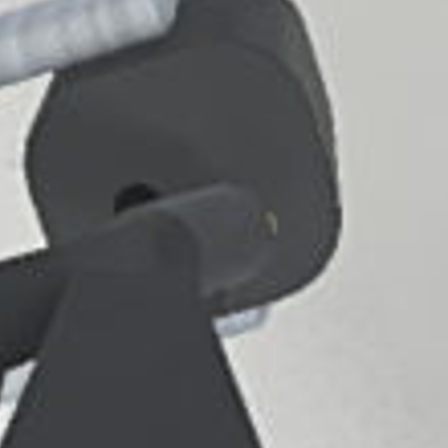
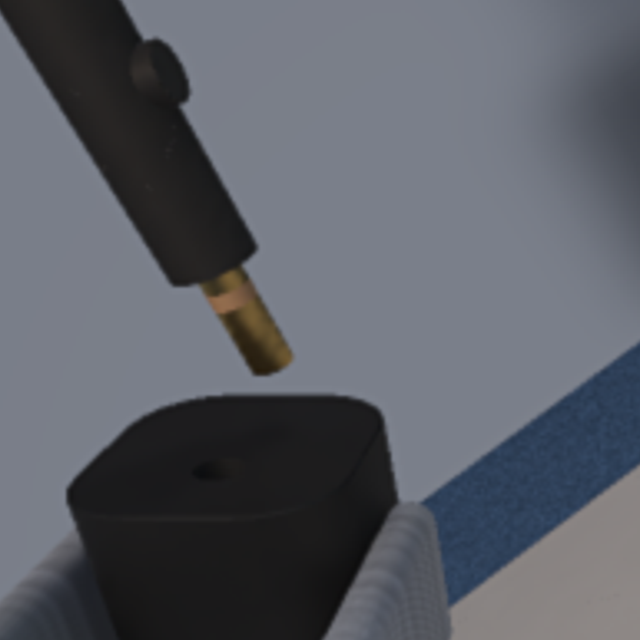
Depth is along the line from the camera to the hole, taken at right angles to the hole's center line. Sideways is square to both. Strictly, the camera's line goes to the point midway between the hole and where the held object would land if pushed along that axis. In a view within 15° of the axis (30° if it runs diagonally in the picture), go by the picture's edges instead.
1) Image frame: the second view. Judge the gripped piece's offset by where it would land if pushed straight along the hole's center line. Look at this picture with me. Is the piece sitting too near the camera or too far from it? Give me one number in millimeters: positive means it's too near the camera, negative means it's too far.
-7.9 mm

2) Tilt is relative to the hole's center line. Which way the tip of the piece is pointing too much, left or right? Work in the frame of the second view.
It points too much to the right.

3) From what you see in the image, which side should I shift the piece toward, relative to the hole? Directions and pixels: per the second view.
The left
